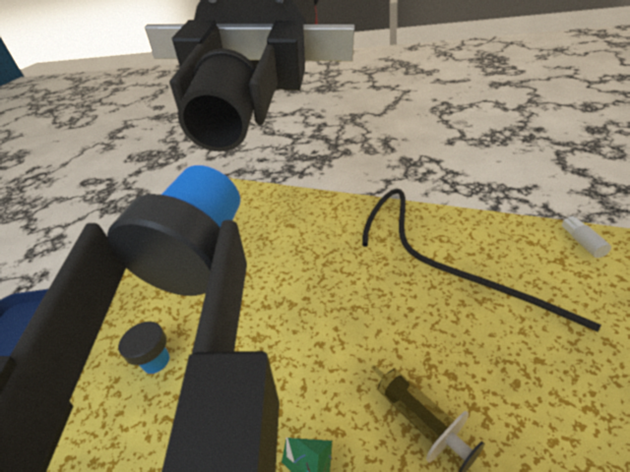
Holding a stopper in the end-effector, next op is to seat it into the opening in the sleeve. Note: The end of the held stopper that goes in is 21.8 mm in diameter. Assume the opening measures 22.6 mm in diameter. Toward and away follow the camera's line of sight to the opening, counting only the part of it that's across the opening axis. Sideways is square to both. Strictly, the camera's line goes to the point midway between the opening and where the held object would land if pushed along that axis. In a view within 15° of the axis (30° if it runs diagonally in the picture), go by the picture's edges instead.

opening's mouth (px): (213, 122)
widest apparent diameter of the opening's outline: 62 px
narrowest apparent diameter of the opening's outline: 49 px
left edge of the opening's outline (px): (183, 110)
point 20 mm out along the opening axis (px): (201, 152)
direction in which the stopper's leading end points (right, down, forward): [0.25, -0.71, 0.66]
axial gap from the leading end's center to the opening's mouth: 39.8 mm
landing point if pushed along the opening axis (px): (232, 124)
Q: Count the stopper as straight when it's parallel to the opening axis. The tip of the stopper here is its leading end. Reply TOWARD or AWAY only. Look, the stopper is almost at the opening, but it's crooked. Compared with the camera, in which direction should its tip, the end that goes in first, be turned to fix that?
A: AWAY
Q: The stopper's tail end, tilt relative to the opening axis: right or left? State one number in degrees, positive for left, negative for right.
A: 12
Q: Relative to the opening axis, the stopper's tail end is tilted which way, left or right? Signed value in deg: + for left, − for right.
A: 12
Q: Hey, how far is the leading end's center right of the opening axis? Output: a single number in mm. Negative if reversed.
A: 6.9
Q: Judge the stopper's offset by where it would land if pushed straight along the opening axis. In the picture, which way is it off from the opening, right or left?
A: right
